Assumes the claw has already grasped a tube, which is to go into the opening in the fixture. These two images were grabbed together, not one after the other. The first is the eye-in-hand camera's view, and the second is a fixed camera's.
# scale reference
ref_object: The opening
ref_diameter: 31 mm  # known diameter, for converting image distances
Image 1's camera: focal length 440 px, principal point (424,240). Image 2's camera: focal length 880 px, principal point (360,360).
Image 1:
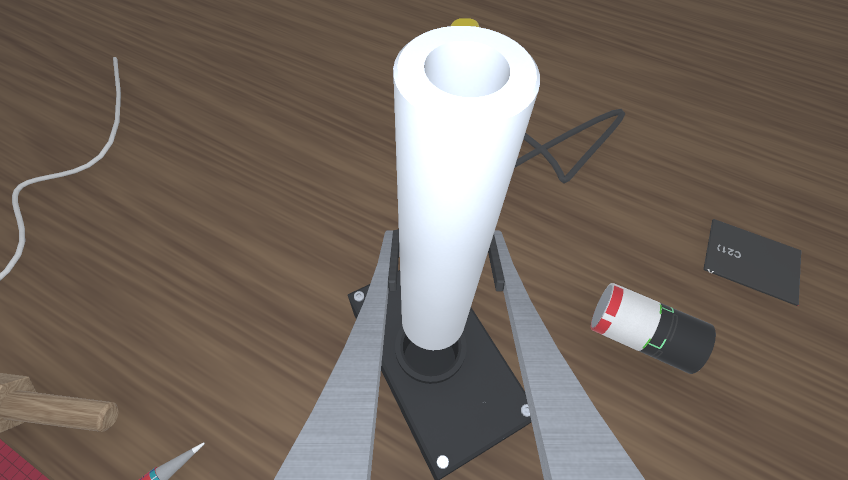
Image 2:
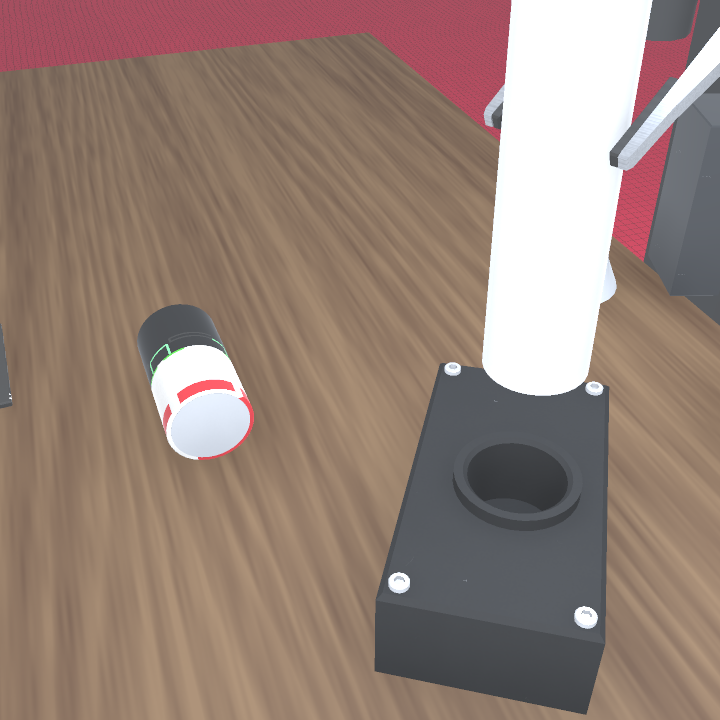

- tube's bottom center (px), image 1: (433,319)
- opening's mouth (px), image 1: (430,345)
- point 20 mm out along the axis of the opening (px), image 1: (431,333)
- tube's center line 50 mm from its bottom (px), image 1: (440,270)
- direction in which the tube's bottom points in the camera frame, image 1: [-0.03, 0.52, 0.86]
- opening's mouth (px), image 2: (517,473)
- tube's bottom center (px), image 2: (535,362)
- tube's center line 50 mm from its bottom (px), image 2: (555,200)
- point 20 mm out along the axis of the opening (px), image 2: (524,424)
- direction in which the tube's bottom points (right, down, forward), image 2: [0.02, 0.81, 0.59]
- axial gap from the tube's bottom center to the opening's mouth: 42.2 mm
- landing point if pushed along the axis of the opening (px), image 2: (519,471)
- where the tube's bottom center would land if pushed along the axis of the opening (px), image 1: (430,346)
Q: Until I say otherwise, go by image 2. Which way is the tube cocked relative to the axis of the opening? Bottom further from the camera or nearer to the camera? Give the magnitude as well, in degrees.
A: 0 deg
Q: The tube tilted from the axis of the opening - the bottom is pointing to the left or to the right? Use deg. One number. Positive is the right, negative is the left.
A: +1
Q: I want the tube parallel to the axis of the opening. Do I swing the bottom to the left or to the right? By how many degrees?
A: left, 1 deg
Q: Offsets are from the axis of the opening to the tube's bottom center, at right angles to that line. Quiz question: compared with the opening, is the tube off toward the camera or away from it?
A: Away from it
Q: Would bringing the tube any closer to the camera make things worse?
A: No
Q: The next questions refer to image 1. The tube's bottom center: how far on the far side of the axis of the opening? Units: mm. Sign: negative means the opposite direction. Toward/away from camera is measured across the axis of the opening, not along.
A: -1.0
